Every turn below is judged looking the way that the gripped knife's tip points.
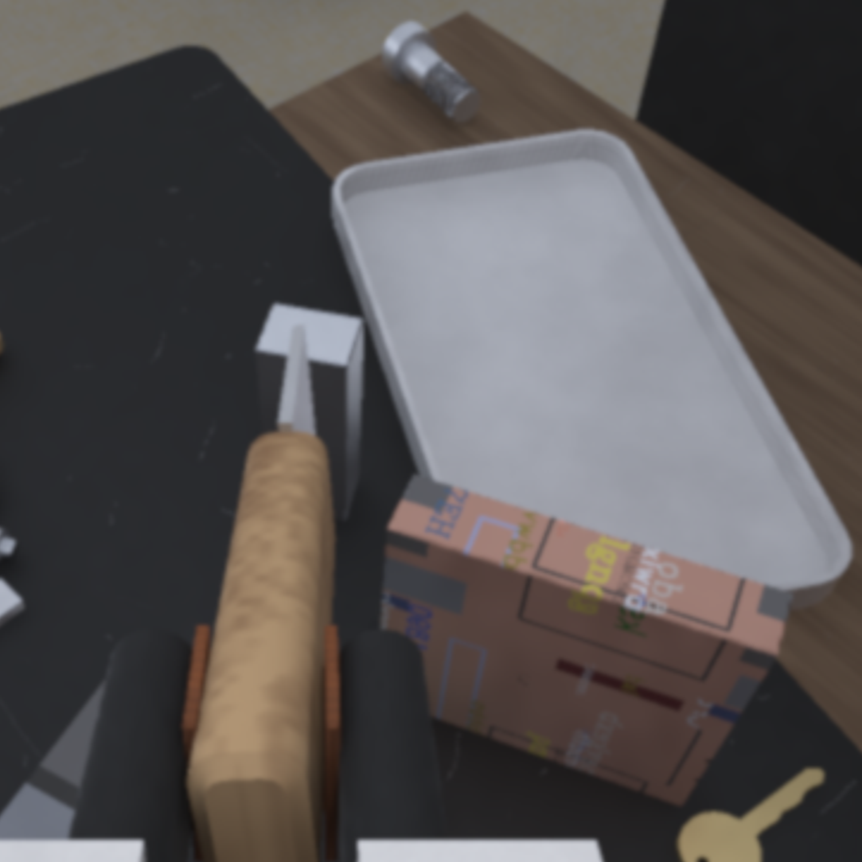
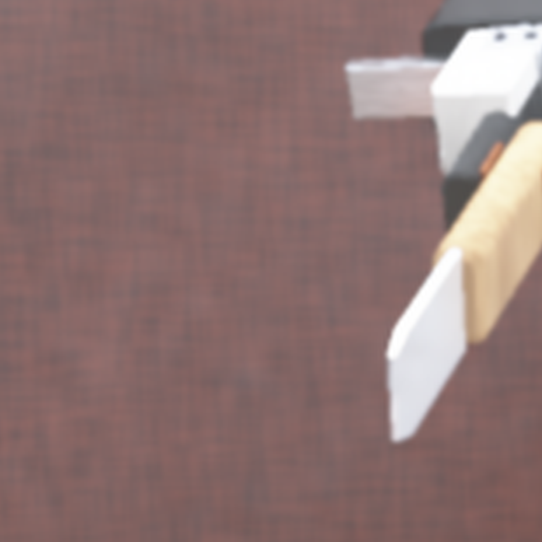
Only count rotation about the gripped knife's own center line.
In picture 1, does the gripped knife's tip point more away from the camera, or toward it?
Away
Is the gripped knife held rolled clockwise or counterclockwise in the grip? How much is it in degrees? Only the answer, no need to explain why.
Counterclockwise, 5.3 degrees
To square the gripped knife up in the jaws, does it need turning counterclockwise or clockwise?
Clockwise
